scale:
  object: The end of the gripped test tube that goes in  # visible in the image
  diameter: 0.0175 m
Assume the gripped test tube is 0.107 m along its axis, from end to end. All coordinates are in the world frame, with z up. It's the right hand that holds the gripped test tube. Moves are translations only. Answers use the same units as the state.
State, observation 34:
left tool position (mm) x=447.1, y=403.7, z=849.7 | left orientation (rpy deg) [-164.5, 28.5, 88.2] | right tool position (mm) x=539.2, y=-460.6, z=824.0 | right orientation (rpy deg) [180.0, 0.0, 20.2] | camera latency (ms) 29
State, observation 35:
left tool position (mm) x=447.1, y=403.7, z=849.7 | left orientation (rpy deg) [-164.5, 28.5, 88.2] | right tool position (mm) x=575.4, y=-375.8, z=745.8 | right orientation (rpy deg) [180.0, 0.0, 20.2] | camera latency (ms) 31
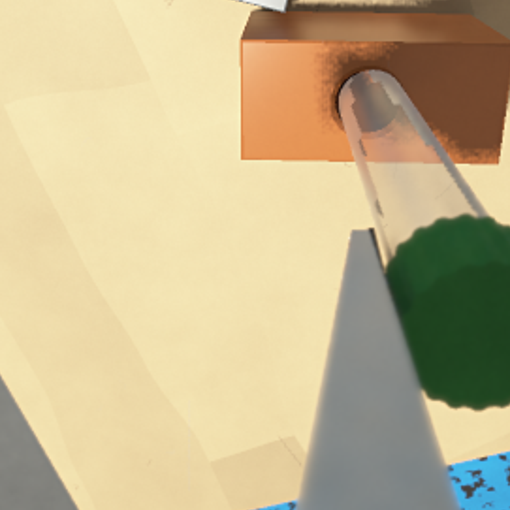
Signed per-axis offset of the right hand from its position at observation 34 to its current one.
x=36.2, y=84.8, z=-78.2

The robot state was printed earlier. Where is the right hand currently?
x=575.4, y=-375.8, z=745.8

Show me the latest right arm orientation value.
[180.0, 0.0, 20.2]
